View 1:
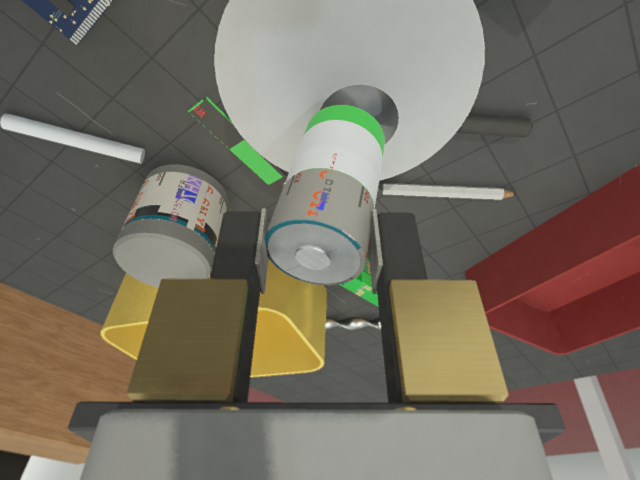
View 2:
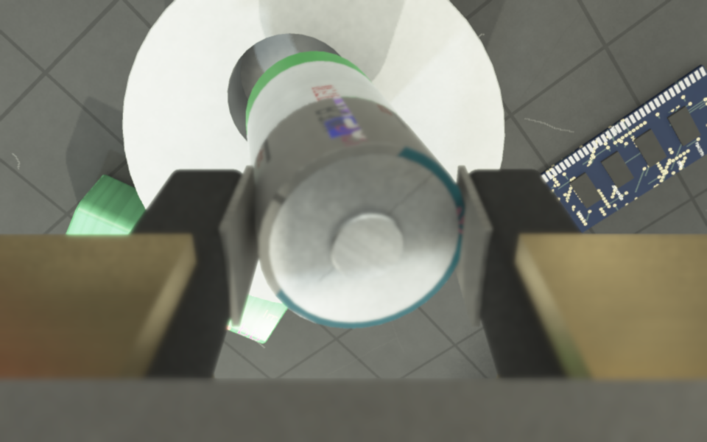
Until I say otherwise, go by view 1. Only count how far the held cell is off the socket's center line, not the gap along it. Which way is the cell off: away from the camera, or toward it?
toward
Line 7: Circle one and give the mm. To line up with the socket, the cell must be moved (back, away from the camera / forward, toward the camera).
Back, away from the camera, 0.9 mm
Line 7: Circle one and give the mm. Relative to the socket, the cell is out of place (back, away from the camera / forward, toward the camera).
Forward, toward the camera, 0.9 mm
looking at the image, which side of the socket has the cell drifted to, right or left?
left
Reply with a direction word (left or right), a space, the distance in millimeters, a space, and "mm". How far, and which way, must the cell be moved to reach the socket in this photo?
right 5.7 mm
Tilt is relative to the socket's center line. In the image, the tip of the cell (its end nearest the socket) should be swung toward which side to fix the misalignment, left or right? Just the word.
left
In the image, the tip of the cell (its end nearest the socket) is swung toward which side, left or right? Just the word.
right
